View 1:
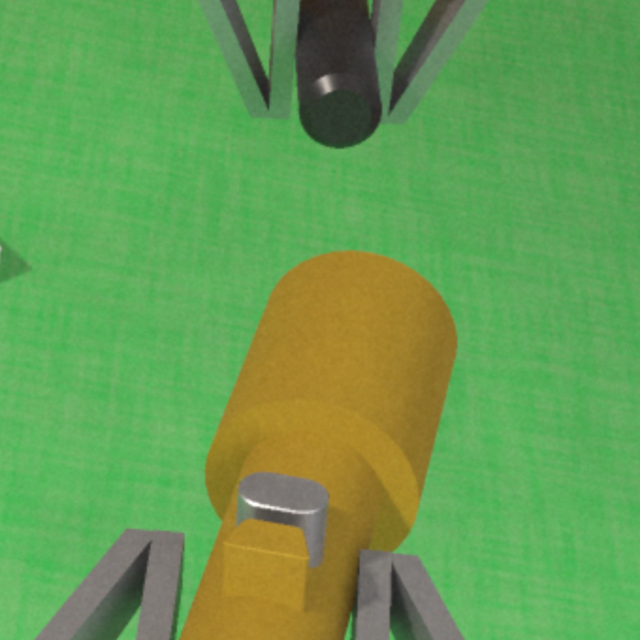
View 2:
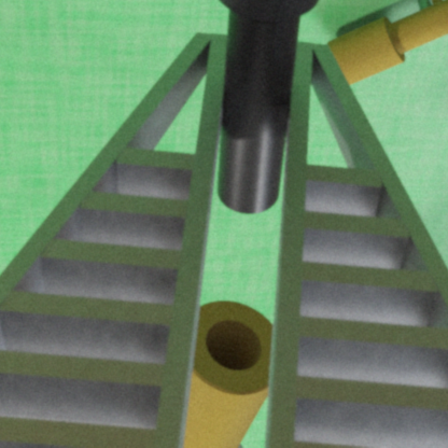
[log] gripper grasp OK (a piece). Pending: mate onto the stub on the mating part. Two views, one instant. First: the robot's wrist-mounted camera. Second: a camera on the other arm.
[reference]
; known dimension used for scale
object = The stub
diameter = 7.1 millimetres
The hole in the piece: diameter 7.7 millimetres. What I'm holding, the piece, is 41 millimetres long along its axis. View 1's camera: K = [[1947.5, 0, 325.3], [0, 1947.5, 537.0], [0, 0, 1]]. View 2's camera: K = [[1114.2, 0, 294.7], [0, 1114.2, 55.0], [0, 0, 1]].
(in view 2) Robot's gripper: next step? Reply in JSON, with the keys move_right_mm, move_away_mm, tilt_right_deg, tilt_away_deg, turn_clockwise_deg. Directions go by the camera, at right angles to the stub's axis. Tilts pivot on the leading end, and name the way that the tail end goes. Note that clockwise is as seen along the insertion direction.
{"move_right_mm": 0.0, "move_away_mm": -1.3, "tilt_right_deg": 13, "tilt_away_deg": 0, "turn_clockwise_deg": 0}
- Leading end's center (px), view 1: (360, 333)
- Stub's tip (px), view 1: (341, 116)
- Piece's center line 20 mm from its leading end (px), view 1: (306, 501)
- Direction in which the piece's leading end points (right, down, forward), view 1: [0.19, -0.63, 0.76]
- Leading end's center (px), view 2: (233, 344)
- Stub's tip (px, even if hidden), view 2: (247, 196)
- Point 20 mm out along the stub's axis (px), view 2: (237, 305)
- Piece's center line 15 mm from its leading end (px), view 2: (203, 404)
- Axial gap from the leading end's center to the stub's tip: 30.2 mm
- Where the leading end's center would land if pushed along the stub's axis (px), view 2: (248, 188)
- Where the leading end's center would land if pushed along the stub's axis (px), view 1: (340, 130)
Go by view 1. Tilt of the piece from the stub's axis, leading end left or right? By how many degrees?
13° right
